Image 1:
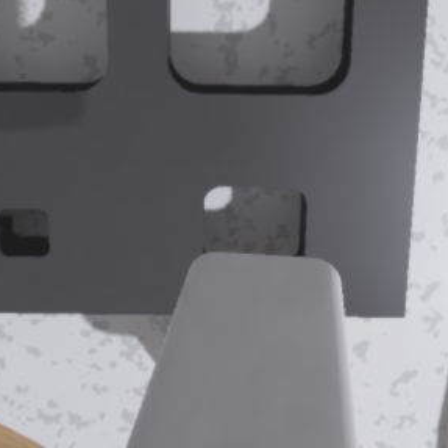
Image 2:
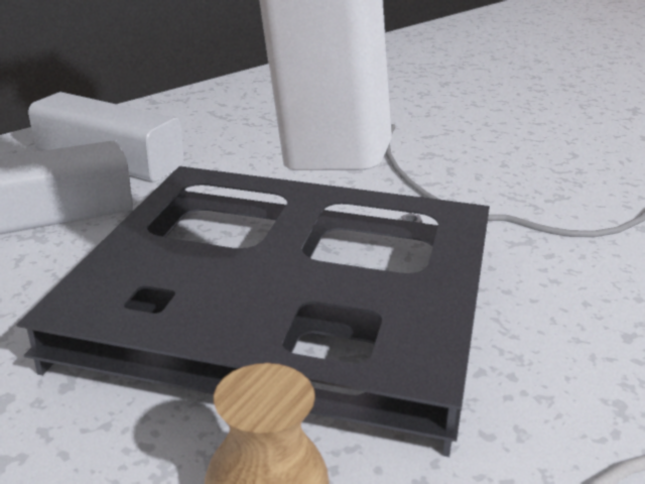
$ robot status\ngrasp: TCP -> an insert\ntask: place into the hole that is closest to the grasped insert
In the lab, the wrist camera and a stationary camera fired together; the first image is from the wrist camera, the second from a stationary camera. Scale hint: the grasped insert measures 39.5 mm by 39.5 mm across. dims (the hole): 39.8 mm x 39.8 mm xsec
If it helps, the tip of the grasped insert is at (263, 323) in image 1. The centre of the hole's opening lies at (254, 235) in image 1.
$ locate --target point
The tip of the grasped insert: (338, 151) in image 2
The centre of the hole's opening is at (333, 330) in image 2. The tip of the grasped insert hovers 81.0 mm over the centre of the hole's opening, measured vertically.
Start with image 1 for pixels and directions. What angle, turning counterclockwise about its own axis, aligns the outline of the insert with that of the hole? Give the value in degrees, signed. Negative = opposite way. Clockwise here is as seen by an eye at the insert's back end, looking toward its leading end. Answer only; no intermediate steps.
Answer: -1
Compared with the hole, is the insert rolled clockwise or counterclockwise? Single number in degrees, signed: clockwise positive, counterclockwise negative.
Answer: -1
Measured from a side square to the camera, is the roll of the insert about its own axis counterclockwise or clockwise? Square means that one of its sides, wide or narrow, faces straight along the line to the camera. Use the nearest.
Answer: Counterclockwise
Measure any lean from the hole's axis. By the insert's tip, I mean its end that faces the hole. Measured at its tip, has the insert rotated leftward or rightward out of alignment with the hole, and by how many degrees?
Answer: Rightward, 7°
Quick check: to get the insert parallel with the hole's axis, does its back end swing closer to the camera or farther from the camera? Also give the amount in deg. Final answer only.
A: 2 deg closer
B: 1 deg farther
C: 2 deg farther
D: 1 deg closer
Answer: C
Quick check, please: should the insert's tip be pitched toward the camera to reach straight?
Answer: Yes
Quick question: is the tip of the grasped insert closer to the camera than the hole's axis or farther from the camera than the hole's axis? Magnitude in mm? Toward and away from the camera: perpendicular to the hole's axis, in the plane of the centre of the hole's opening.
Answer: Closer, 13.4 mm
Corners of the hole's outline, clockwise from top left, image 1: (203, 186), (308, 187), (304, 283), (202, 282)
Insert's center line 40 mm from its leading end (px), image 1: (251, 431)
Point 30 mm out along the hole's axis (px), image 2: (334, 274)
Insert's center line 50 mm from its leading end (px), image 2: (325, 27)
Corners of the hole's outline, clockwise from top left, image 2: (302, 299), (385, 312), (367, 366), (277, 350)
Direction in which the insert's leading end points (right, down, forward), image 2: [0.11, 0.88, 0.47]
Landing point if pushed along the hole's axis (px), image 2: (334, 313)
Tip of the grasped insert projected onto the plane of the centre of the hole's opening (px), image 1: (248, 203)
